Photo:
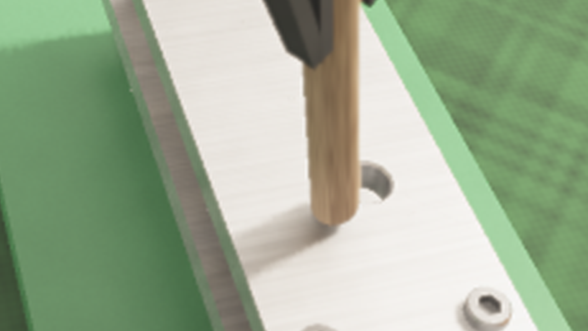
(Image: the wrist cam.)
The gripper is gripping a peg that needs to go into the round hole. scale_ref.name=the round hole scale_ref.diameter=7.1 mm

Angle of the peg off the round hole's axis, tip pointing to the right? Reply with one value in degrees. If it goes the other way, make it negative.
7

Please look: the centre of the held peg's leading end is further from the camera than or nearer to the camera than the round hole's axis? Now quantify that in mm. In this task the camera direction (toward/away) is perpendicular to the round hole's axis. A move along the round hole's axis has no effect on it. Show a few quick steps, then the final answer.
Tip at x=334, y=202, round hole at x=367, y=181
Gap along the axis ≈ 2.3 mm
Pushed straight in, it lands at x=332, y=213
Its miss has a component of 39.5 px nearer to the camera
Scale that way ≈ 5.41 px/mm
Offset = 39.5 / 5.41 = 7.3 mm
=> 7.3 mm nearer

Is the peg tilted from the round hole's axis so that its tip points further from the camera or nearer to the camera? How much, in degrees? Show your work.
If it were straight, the peg would be seen about 40° from end-on
It's seen about 27° from end-on
Its back end leans 40 - 27 = 13° nearer to the camera, so its tip points further from the camera
=> 13 deg further

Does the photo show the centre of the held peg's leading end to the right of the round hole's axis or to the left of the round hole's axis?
Left

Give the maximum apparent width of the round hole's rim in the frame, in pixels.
49

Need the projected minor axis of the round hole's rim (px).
37

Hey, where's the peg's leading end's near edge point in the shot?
x=329, y=224

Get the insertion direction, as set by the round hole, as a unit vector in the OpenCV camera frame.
[-0.12, 0.75, 0.65]

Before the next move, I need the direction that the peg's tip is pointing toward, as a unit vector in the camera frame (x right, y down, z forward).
[0.05, 0.60, 0.80]

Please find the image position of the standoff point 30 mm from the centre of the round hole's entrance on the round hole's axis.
x=405, y=30

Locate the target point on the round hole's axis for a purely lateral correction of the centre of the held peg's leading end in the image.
x=369, y=171
